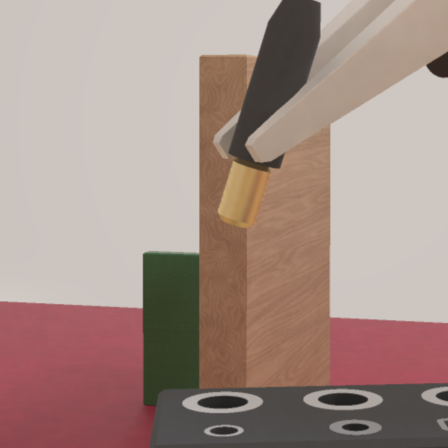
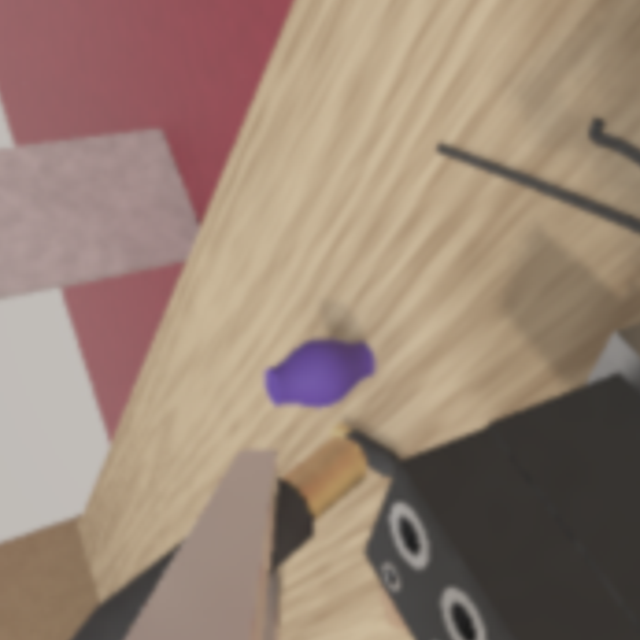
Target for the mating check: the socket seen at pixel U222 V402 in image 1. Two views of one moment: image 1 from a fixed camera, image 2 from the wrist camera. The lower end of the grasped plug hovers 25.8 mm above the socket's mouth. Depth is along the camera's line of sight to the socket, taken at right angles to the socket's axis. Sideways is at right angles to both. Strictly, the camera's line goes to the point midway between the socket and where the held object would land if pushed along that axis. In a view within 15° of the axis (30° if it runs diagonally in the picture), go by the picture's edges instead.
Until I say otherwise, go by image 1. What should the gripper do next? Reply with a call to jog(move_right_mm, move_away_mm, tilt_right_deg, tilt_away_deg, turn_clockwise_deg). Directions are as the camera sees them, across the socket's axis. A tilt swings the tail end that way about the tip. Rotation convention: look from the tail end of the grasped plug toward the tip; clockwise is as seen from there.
jog(-2.3, -46.7, -17, 3, 0)
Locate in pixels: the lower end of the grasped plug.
(234, 223)
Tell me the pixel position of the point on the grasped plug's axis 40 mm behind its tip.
(290, 42)
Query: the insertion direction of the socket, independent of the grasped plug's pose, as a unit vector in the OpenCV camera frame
[0.00, 1.00, 0.02]
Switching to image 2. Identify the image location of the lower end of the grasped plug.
(353, 454)
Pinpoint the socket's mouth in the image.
(409, 535)
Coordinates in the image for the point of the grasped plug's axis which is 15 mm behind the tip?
(283, 511)
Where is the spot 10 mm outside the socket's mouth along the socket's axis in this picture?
(368, 553)
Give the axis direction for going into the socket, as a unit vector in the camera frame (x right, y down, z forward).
[0.82, -0.19, 0.54]
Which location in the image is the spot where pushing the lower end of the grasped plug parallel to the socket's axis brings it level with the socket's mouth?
(479, 407)
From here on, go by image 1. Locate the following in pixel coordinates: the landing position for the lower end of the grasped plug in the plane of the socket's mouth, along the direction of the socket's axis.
(234, 344)
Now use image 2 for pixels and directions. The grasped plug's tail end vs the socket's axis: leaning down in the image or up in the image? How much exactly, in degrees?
Down, 17°
